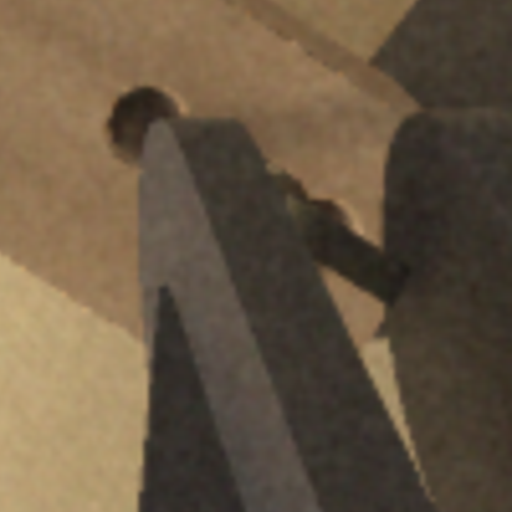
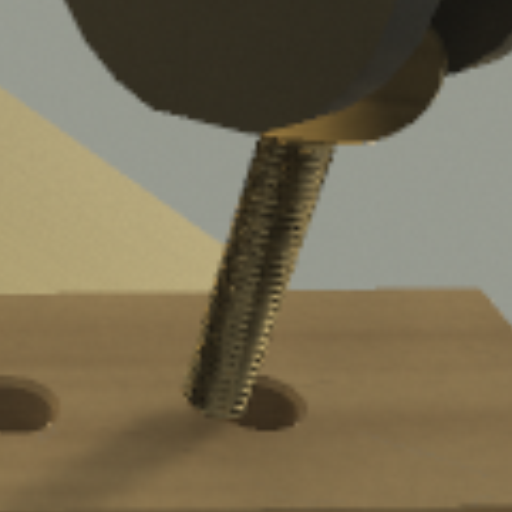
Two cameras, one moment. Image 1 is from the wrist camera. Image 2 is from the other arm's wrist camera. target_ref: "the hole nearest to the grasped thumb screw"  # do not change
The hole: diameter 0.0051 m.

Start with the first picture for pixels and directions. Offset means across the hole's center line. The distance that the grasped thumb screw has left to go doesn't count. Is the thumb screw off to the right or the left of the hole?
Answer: It's off to the right.
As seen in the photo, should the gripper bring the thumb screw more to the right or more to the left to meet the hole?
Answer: It should bring it more to the left.
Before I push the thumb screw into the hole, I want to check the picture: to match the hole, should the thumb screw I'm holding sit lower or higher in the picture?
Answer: higher
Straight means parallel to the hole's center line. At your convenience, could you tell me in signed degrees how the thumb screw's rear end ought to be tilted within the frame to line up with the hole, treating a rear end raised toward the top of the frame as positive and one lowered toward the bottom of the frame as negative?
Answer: -12°
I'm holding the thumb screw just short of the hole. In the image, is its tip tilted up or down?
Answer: Down
